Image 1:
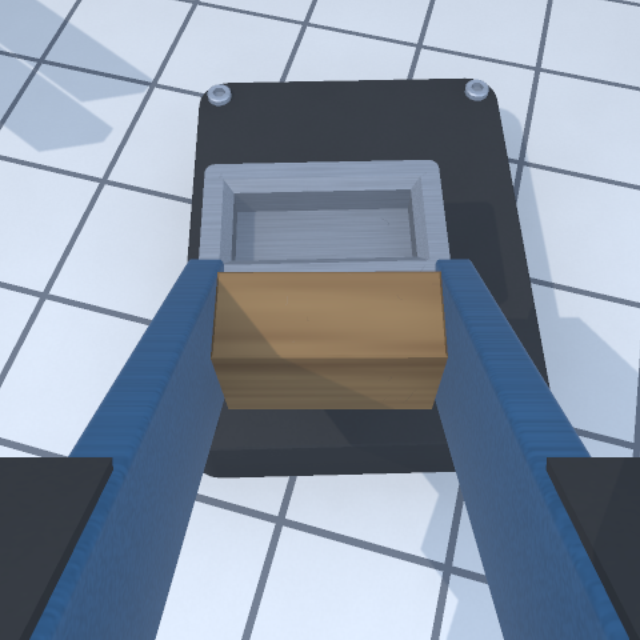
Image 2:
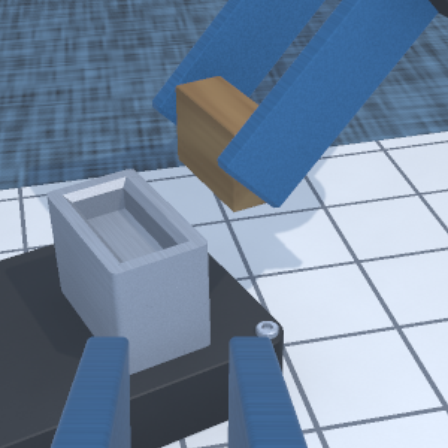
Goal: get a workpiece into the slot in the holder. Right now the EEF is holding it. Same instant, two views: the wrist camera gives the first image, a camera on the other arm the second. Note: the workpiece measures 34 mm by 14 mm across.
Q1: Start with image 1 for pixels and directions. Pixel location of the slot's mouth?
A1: (323, 218)
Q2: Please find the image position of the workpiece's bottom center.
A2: (330, 370)
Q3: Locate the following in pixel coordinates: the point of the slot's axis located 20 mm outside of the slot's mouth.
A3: (323, 156)
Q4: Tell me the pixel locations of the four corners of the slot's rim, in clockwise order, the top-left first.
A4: (233, 187), (411, 183), (418, 251), (230, 255)
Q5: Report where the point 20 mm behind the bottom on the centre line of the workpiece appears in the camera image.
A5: (329, 321)
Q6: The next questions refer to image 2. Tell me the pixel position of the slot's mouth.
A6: (123, 216)
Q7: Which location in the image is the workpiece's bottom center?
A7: (226, 179)
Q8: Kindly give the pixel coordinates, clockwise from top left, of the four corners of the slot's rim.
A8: (71, 196), (122, 181), (179, 239), (124, 257)
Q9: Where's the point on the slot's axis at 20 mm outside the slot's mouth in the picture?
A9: (116, 150)
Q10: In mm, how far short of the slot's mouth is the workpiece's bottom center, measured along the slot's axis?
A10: 1.7 mm
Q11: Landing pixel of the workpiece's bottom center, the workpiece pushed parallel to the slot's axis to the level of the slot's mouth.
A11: (226, 184)
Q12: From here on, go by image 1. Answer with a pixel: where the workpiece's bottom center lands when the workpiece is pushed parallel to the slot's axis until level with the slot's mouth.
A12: (330, 374)
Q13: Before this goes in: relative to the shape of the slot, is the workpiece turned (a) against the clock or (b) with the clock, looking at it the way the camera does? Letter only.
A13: b
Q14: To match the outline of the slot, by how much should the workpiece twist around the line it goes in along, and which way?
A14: Anticlockwise, 2°.
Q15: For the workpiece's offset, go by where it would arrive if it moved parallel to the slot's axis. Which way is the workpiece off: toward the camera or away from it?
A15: Toward the camera, 32.4 mm.
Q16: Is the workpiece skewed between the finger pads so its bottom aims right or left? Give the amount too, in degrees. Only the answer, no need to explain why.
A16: 0°
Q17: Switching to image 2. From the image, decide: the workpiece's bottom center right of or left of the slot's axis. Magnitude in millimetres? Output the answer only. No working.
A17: Right, 29.1 mm
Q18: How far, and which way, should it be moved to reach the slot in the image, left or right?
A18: 29.1 mm left
